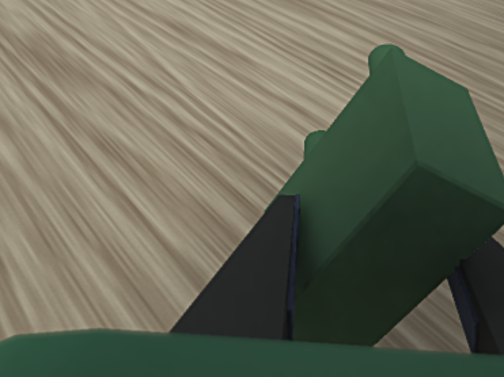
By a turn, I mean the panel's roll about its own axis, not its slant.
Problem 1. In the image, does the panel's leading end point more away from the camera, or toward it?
Away

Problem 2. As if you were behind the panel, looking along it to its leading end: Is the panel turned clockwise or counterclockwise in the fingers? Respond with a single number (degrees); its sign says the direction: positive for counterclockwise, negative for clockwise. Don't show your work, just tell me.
-31.6
